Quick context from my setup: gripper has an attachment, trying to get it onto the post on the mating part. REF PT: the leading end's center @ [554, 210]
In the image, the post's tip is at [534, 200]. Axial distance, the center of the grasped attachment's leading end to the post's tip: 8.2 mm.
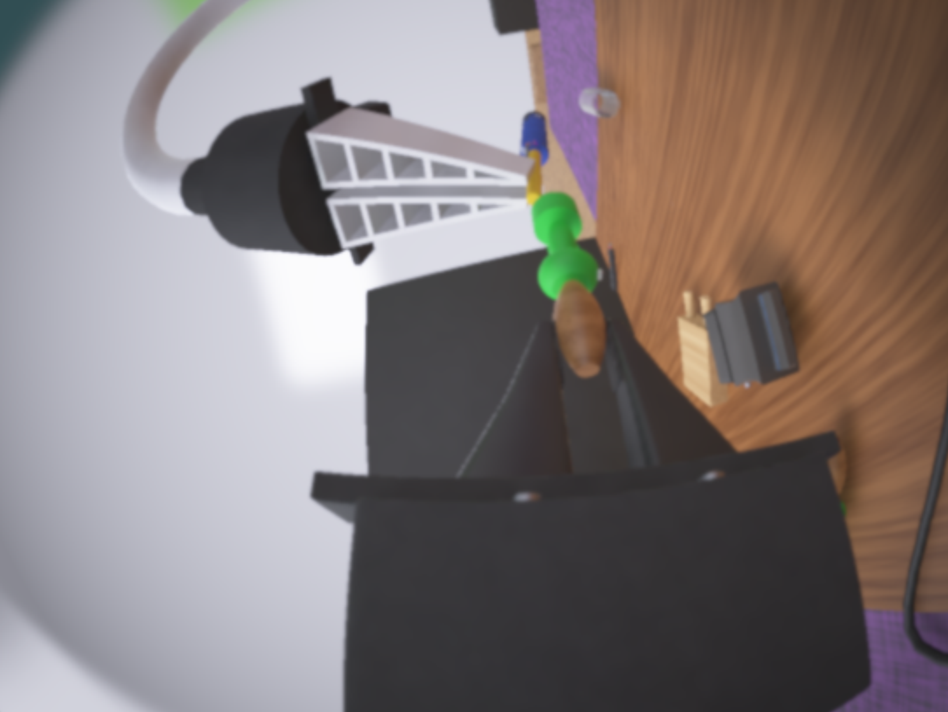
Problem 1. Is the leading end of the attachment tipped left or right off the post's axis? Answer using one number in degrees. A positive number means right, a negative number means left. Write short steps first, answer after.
Leading end at [554, 210]
50 mm back along its center line: [578, 319]
If it were straight, that would be at [560, 310]
The difference has a component of 18.2 px right
At about 3.88 px/mm, that's 18.2 / 3.88 = 4.7 mm
Its rear end leans asin(4.7 / 50) = 5° that way, so its leading end points left
So: -5
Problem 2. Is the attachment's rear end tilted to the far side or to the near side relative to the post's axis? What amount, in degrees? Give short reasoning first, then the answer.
If it were straight, the attachment would be seen about 30° from end-on
It's seen about 35° from end-on
Its rear end leans 35 - 30 = 5° to the far side, so its leading end points to the near side
So: 5 degrees to the far side
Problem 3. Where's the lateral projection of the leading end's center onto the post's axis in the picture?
[534, 211]
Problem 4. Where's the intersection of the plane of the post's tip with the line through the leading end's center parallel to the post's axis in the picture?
[553, 199]
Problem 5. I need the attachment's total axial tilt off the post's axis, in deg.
7
